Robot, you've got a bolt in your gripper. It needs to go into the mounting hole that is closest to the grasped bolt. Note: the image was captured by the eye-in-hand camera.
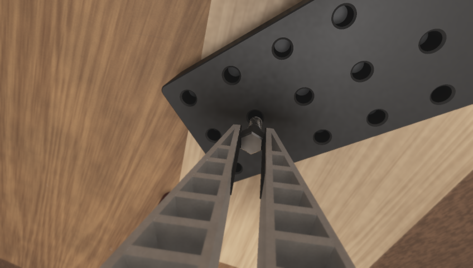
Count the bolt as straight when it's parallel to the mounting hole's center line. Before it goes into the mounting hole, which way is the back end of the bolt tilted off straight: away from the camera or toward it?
The back end is tilted 2° toward the camera.
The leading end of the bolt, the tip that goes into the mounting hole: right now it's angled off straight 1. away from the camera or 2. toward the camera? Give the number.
1
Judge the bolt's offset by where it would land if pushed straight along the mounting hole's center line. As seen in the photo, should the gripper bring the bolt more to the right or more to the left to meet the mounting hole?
It should bring it more to the left.
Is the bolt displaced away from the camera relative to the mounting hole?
Yes
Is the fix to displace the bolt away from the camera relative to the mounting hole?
No
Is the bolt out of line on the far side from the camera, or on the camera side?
On the far side from the camera, 1.3 mm.
